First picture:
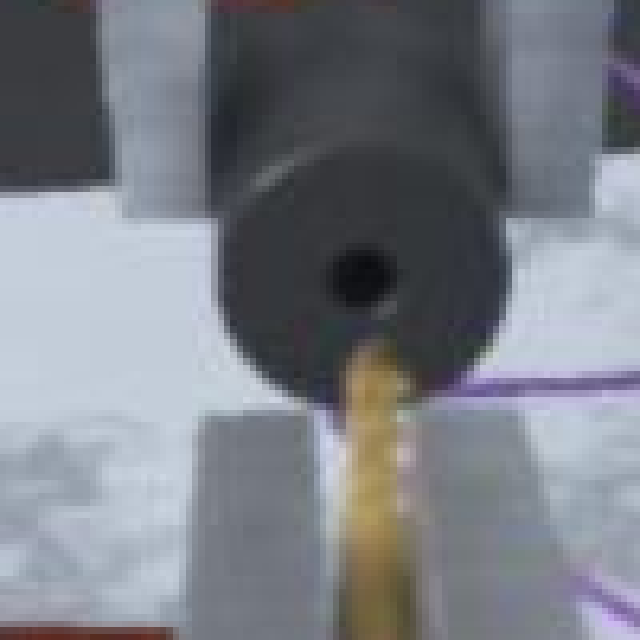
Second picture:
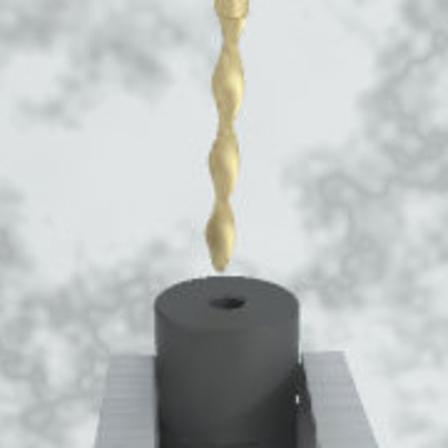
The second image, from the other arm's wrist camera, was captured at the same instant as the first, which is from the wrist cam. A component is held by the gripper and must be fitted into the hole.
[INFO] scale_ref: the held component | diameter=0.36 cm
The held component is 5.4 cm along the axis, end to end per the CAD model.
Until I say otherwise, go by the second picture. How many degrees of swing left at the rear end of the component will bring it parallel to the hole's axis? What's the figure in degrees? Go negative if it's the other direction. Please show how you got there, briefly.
Leading end at (218, 264)
20 mm back along its center line: (226, 104)
If it were straight, that would be at (216, 94)
The difference has a component of 10.0 px right
At about 9.09 px/mm, that's 10.0 / 9.09 = 1.1 mm
Its rear end leans asin(1.1 / 20) = 3° that way, so its leading end points left
Answer: 3
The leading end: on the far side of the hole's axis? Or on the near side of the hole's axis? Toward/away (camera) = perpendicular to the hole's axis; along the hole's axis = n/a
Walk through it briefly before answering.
The second picture: leading end at (218, 264), hole at (227, 301)
The first picture: leading end at (380, 365), hole at (363, 283)
Let g be the gap along the axis, d the offset away from the second picture's camera, and s the offset to the right in the second picture
s ≈ -1.0 mm
In the second picture it looks 4.4 mm out along the axis: 0.92 g + 0.38 d = 4.4
In the first picture it looks 4.7 mm out along the axis: 0.41 g + 0.91 d - 0.1 s = 4.7
Solving: g = 3.3 mm, d = 3.6 mm
Answer: Far side
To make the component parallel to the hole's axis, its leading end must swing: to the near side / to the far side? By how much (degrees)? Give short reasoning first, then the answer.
If it were straight, the component would be seen about 69° from end-on
It's seen about 60° from end-on
Its rear end leans 69 - 60 = 9° to the near side, so its leading end points to the far side
Answer: Near side, 9°
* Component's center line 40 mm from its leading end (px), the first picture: (372, 601)
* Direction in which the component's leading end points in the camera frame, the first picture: [-0.07, -0.40, 0.91]
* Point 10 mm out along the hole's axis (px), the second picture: (226, 219)
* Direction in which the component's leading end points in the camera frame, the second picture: [-0.10, 0.76, 0.64]
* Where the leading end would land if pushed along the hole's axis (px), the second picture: (218, 289)
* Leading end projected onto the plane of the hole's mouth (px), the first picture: (378, 341)
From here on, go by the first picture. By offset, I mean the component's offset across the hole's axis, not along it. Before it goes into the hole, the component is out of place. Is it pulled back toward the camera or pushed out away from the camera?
Pushed out
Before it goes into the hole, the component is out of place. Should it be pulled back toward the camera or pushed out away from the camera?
Pulled back
